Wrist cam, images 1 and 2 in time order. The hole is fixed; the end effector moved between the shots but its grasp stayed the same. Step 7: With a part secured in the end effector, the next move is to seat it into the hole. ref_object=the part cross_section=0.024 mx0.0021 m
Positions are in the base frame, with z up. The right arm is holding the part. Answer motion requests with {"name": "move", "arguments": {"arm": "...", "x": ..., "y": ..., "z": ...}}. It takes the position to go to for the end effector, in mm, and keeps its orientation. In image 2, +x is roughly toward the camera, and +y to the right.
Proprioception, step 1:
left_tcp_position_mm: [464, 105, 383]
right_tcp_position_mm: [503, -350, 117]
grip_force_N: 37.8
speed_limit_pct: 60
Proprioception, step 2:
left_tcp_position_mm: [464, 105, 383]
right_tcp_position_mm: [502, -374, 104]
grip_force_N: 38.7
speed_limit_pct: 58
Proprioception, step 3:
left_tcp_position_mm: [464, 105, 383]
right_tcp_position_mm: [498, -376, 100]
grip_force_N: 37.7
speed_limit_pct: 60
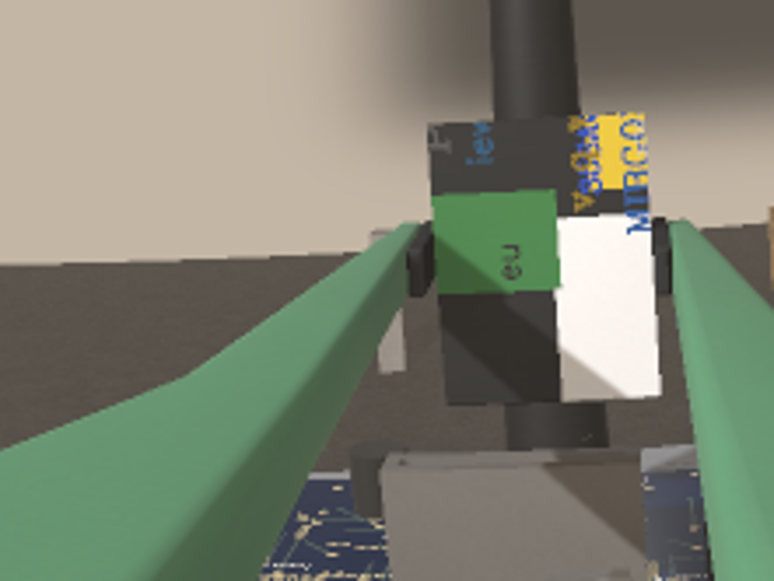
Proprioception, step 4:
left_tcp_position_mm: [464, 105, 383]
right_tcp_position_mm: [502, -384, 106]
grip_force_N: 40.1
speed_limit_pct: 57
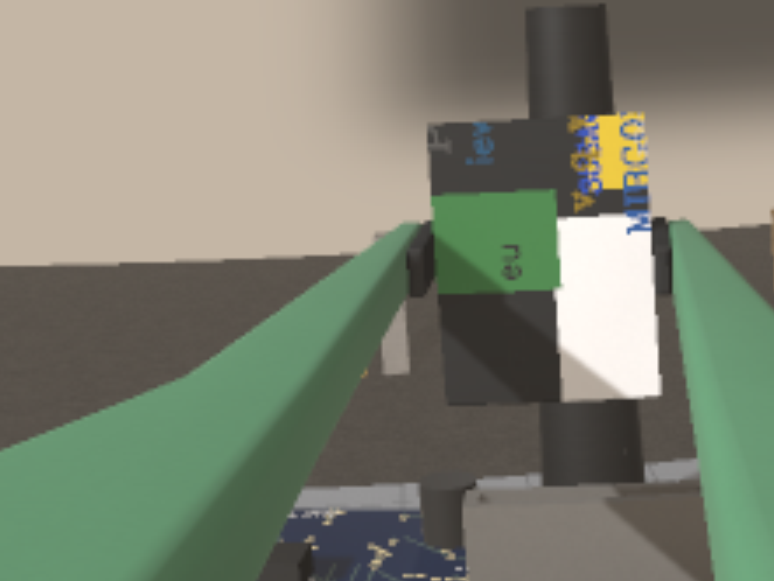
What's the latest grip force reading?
40.1 N
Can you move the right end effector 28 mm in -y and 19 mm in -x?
{"name": "move", "arguments": {"arm": "right", "x": 483, "y": -412, "z": 106}}
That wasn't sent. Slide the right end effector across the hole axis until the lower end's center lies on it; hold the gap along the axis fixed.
{"name": "move", "arguments": {"arm": "right", "x": 506, "y": -381, "z": 106}}
